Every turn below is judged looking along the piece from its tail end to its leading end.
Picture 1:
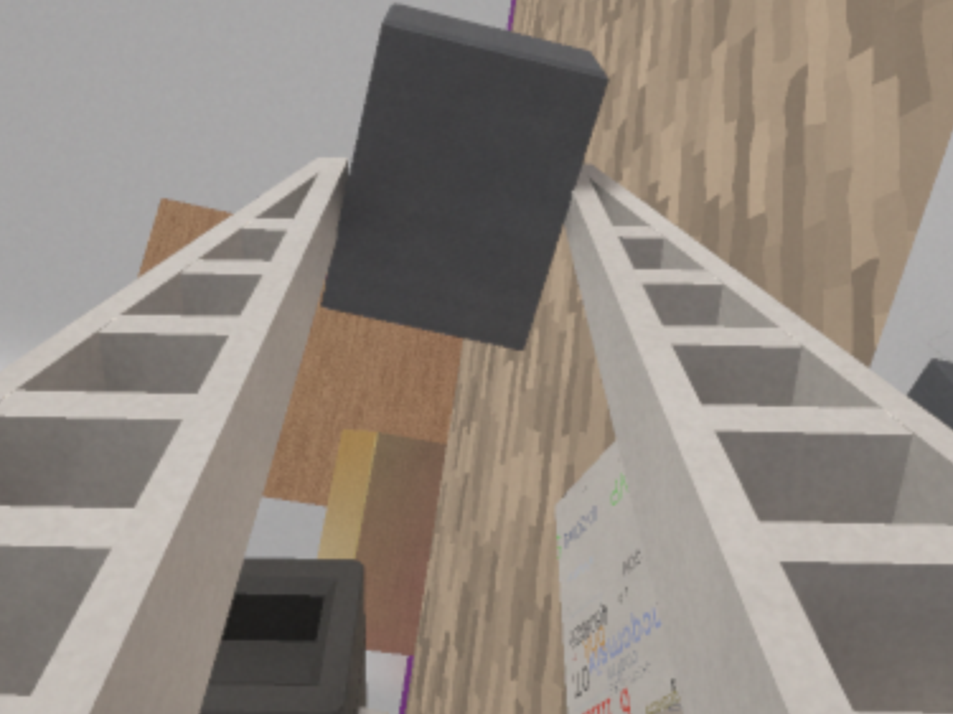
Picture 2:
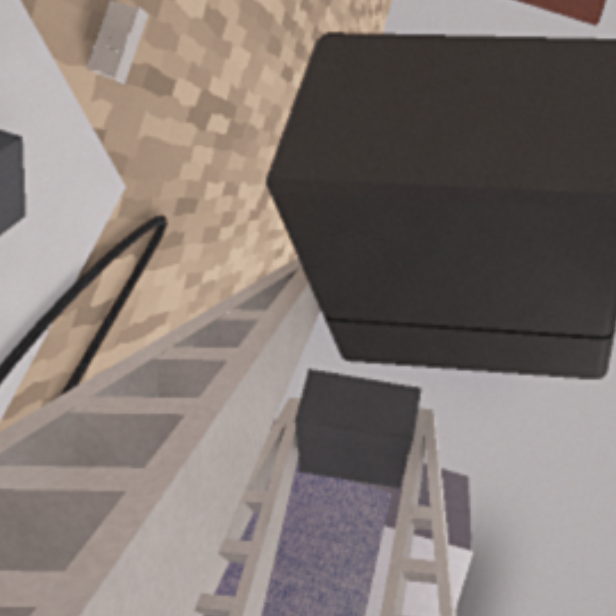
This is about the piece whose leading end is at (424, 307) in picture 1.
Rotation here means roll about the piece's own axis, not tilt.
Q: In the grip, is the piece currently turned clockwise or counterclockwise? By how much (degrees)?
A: 0°

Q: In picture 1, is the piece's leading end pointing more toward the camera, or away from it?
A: away
